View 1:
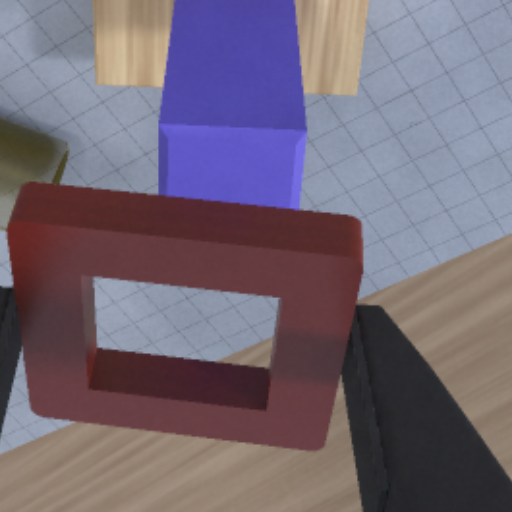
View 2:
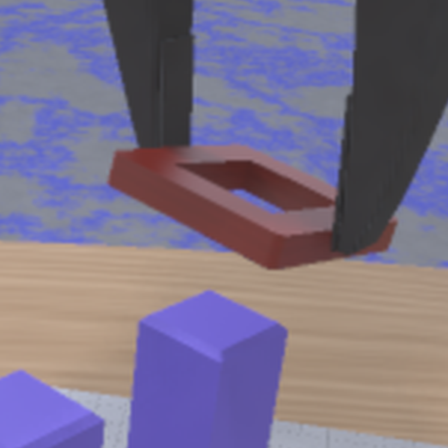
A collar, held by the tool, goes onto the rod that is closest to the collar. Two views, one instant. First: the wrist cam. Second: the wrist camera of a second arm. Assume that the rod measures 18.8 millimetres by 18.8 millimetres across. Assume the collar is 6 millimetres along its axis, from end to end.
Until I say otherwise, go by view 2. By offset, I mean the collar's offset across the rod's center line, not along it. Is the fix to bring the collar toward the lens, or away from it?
Away from the lens, 2.9 mm.
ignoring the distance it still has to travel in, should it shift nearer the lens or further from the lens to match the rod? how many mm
further from the lens, 2.9 mm
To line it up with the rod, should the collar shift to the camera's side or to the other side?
the other side
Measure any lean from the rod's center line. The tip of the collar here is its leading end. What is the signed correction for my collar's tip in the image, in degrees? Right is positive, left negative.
8°
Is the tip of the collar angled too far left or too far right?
Too far left
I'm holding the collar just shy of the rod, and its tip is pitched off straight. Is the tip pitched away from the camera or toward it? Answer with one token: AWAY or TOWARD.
TOWARD
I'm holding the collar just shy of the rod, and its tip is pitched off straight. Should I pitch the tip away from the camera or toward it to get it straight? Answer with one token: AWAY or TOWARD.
AWAY
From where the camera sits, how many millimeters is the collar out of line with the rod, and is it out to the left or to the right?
3.8 mm, to the right
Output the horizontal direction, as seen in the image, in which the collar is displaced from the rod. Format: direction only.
right
